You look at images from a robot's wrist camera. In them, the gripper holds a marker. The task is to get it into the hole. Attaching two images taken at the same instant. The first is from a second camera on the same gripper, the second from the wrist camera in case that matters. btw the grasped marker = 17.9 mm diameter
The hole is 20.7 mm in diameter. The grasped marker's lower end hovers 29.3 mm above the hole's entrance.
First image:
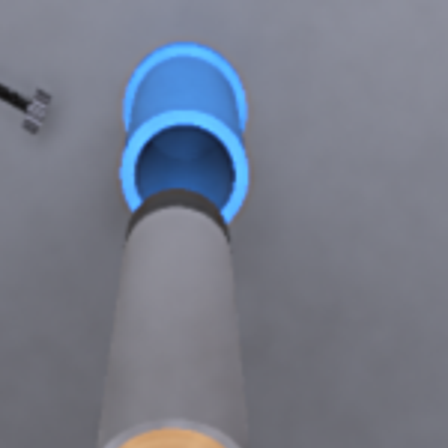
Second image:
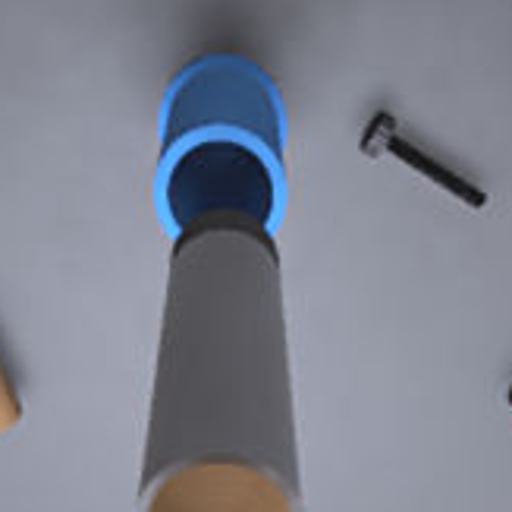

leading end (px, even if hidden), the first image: (177, 237)
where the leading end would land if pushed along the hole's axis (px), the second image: (226, 197)
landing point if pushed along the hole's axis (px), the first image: (179, 177)
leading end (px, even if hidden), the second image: (225, 261)
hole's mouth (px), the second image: (220, 196)
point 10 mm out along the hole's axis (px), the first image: (184, 196)
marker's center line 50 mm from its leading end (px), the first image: (174, 399)
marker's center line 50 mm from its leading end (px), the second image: (221, 432)
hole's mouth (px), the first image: (184, 177)
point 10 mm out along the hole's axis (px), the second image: (219, 216)
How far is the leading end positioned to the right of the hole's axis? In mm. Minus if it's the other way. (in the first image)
-1.1
